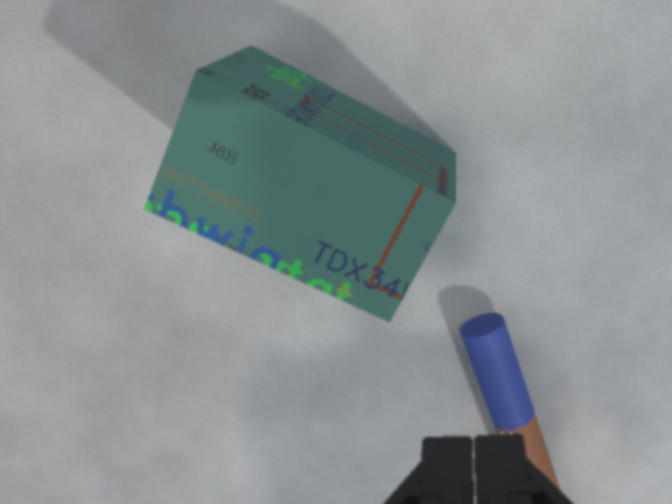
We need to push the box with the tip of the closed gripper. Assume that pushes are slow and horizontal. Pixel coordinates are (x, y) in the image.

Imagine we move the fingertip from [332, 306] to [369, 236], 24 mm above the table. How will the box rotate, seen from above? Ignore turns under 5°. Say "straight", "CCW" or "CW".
CCW
